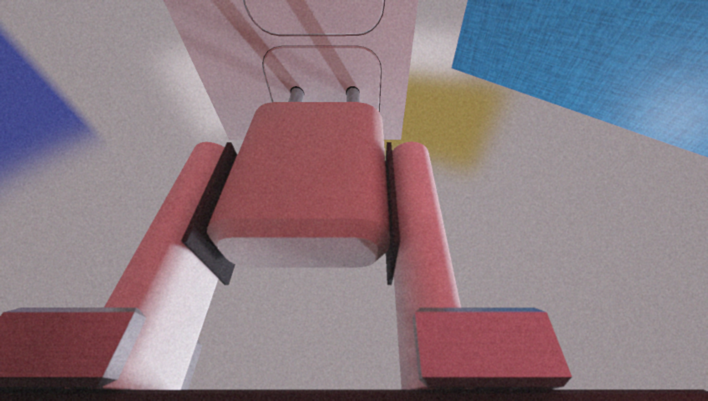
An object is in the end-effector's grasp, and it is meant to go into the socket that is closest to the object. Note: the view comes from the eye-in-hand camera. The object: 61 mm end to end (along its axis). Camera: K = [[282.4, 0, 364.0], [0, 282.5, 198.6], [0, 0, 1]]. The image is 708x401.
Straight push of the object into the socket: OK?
Yes. It's lined up and straight, so slide it straight in.
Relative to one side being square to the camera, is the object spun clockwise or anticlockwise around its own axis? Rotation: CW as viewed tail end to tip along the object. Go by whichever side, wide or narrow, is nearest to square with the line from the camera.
anticlockwise
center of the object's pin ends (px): (325, 93)
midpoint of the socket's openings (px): (324, 92)
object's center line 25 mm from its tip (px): (318, 140)
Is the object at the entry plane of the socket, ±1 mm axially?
yes
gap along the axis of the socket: 0 mm
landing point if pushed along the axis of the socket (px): (325, 92)
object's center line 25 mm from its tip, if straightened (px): (318, 140)
